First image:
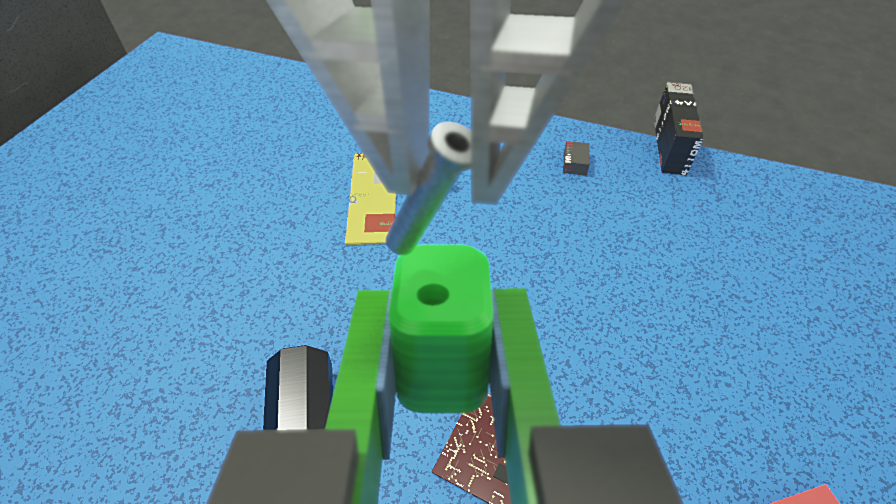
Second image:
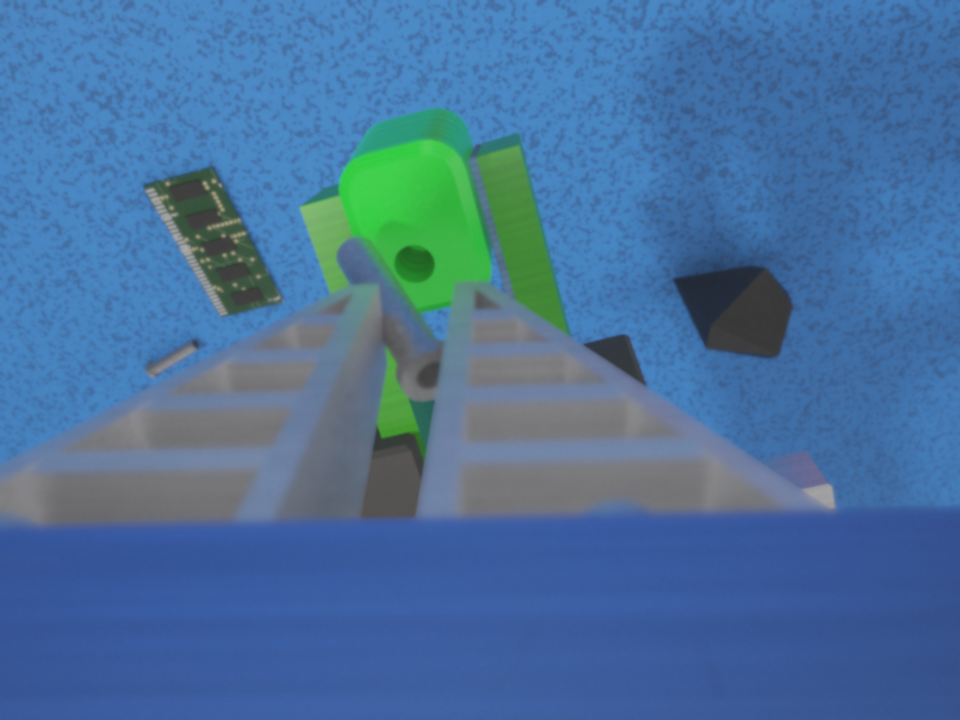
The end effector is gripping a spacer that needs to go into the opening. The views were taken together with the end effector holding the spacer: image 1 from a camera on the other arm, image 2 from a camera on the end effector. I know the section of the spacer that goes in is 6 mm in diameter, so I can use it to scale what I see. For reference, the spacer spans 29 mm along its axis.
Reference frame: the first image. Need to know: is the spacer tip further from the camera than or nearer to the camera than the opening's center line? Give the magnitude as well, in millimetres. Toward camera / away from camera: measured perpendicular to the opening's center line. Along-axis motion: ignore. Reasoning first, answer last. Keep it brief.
The first image: tip at (400, 242), opening at (432, 294)
The second image: tip at (356, 254), opening at (414, 264)
Let g be the gap along the axis, d the offset away from the first image's camera, and s the offset to the right in the first image
s ≈ -5.8 mm
In the first image it looks 10.3 mm out along the axis: 0.75 g + 0.66 d + 0.02 s = 10.3
In the second image it looks 0.6 mm out along the axis: 0.38 g - 0.77 d - 0.51 s = 0.6
Solving: g = 7.8 mm, d = 6.9 mm
Answer: further, 6.9 mm
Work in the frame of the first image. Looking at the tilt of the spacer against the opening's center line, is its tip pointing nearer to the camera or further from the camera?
further
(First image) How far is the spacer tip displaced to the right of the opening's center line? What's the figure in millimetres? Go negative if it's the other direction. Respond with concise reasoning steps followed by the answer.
Tip at (400, 242), opening at (432, 294)
Gap along the axis ≈ 7.8 mm
Pushed straight in, it lands at (402, 273)
Its miss has a component of 29.1 px to the left
Scale that way ≈ 5.05 px/mm
Offset = 29.1 / 5.05 = 5.8 mm
Answer: -5.8
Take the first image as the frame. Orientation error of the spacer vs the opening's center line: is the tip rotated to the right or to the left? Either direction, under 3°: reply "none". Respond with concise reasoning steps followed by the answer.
Tip at (400, 242)
20 mm back along its center line: (436, 178)
If it were straight, that would be at (393, 148)
The difference has a component of 41.0 px to the right
At about 5.94 px/mm, that's 41.0 / 5.94 = 6.9 mm
Its rear end leans asin(6.9 / 20) = 20° that way, so its tip points to the left
Answer: left
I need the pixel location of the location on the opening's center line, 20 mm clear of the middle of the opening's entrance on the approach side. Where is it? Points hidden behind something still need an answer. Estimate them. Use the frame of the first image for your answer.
(430, 206)
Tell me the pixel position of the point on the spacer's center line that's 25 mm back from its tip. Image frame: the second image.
(419, 356)
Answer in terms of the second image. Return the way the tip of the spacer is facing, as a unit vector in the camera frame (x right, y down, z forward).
[-0.42, -0.60, 0.68]
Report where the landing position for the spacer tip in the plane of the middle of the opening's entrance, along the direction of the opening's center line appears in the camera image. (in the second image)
(363, 236)
